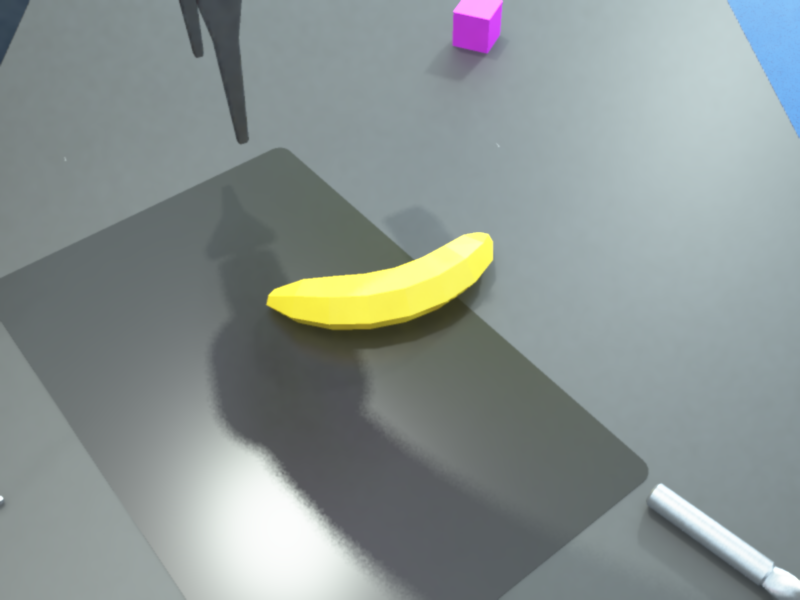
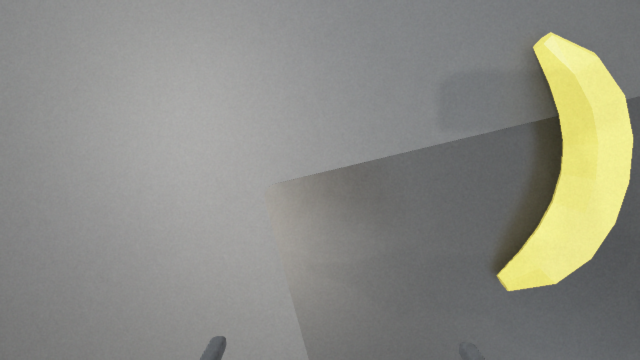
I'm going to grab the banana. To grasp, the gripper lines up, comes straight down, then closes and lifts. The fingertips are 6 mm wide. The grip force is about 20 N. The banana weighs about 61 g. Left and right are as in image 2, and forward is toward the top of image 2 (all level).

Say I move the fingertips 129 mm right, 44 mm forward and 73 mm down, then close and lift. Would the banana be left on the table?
No.

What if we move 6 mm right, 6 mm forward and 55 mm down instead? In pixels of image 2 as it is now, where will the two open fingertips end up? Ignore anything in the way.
[265, 265] and [434, 269]

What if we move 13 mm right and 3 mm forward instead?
[262, 335] and [496, 341]
